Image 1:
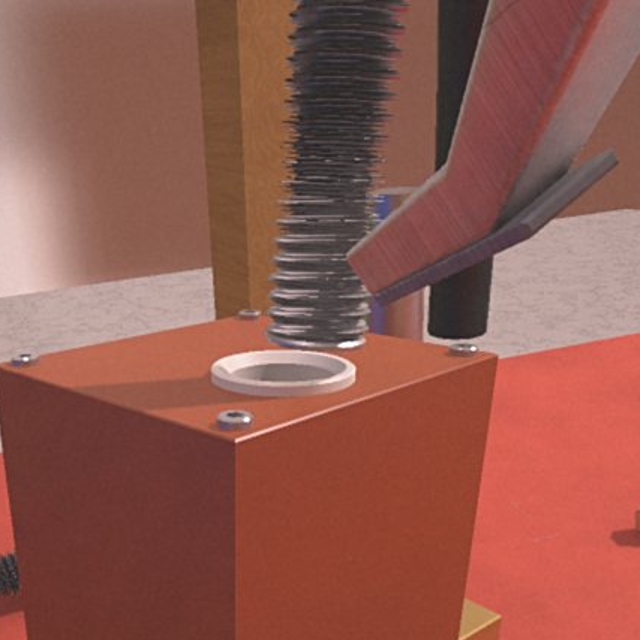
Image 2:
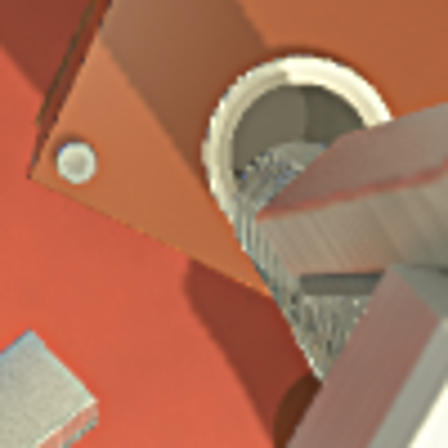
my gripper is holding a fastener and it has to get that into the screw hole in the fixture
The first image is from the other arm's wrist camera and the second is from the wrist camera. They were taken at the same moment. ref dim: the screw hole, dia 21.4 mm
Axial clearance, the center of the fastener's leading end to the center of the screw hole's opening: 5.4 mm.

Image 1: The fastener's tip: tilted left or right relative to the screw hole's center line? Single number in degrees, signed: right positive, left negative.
-3

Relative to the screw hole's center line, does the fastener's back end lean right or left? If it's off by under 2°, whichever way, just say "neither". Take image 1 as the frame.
Right

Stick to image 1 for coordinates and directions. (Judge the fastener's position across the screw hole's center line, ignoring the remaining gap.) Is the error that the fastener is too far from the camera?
No
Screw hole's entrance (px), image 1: (282, 365)
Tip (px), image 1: (314, 342)
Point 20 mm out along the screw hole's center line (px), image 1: (285, 261)
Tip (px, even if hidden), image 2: (297, 208)
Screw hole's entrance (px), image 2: (303, 156)
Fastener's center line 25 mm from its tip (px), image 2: (334, 251)
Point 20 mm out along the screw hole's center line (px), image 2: (327, 175)
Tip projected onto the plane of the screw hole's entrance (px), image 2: (291, 202)
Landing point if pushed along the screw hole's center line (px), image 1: (313, 370)

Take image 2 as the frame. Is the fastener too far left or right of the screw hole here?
left

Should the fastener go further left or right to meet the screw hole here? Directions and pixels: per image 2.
right

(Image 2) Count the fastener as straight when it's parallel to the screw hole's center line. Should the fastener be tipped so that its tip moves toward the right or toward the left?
Its tip should move toward the right.
